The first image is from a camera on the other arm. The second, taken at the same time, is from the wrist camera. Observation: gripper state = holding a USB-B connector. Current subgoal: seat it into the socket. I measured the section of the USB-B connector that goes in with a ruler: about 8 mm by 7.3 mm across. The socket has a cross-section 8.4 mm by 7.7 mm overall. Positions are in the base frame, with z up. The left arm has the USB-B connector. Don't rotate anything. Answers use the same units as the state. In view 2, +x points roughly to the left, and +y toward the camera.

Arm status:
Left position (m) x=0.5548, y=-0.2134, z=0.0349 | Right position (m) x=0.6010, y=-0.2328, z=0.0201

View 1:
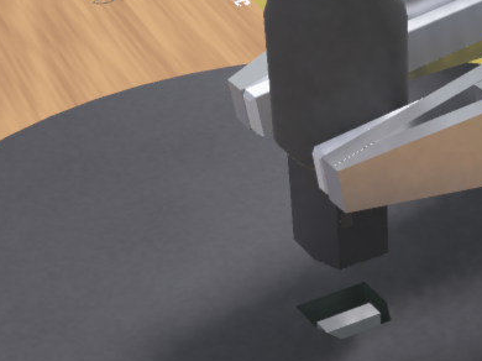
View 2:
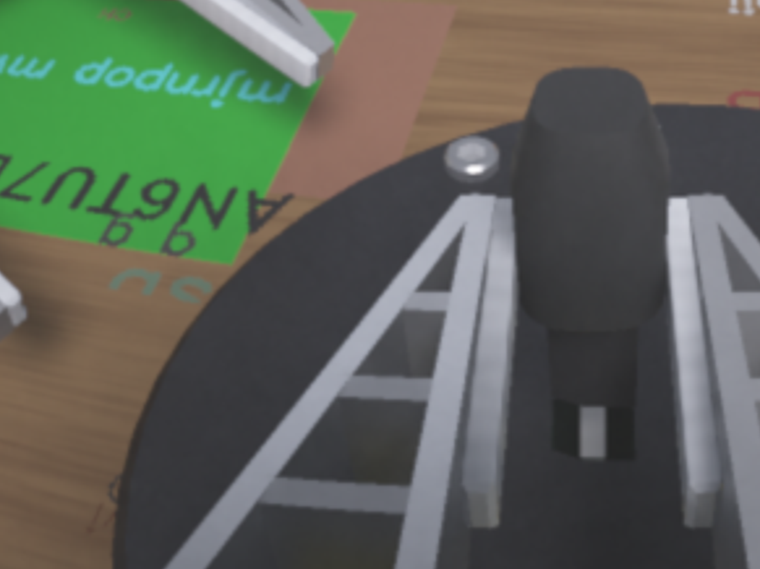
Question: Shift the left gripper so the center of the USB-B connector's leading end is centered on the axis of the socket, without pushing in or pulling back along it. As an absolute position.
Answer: x=0.5548, y=-0.2135, z=0.0349

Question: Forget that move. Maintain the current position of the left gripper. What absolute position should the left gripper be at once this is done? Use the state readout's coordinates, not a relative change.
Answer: x=0.5548, y=-0.2134, z=0.0349
